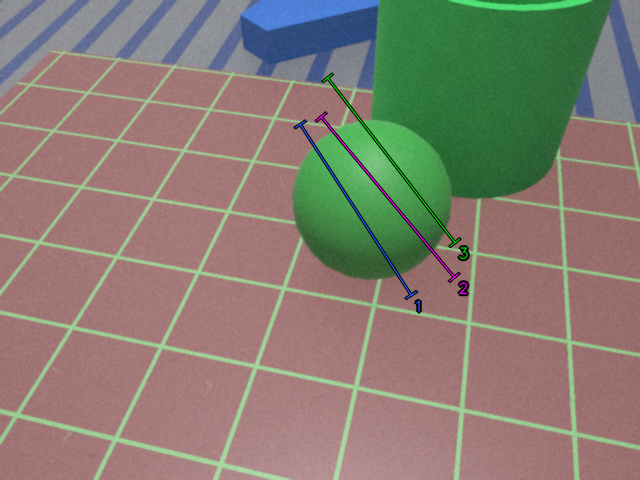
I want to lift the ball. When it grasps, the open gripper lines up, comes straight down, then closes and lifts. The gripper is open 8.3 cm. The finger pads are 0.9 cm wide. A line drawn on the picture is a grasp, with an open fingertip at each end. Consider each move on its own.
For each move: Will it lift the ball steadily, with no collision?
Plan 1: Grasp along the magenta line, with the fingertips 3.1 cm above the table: Yes
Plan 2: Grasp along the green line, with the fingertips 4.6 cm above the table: No
